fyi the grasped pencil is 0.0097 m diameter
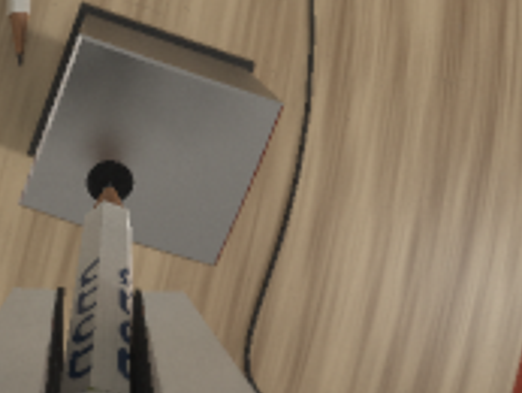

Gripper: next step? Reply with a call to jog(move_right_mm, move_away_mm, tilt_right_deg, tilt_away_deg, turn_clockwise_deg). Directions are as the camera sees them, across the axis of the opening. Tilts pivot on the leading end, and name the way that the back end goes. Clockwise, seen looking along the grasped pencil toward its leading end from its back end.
jog(0.0, 0.0, 1, 0, 0)
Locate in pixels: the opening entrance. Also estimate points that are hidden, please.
(109, 182)
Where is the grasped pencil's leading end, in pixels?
(109, 184)
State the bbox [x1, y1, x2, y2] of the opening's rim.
[86, 160, 133, 204]
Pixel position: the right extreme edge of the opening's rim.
(133, 182)
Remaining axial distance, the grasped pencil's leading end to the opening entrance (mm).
1 mm
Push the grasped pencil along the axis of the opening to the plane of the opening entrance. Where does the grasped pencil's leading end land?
(109, 182)
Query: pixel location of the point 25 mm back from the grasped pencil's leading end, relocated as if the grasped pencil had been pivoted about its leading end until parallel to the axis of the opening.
(110, 227)
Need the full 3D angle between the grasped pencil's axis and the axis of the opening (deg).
1
